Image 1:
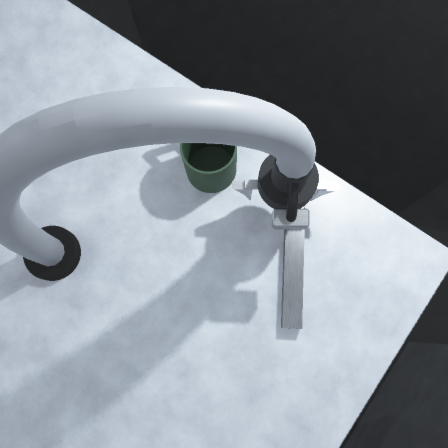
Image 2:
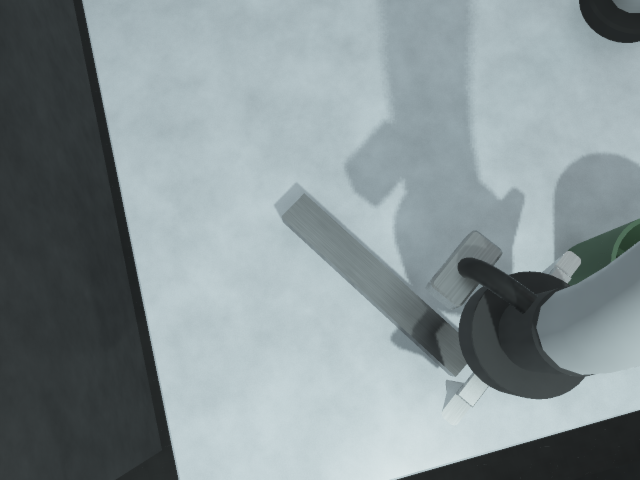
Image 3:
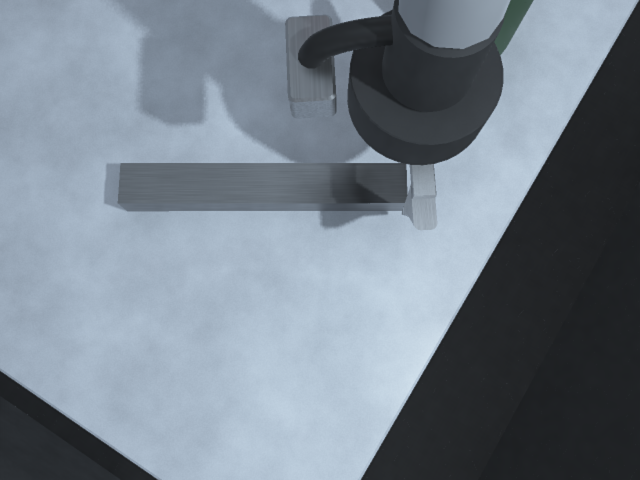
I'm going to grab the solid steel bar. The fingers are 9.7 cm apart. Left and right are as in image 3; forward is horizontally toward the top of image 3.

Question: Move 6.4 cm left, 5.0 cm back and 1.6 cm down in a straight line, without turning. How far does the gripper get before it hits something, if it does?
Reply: All the way
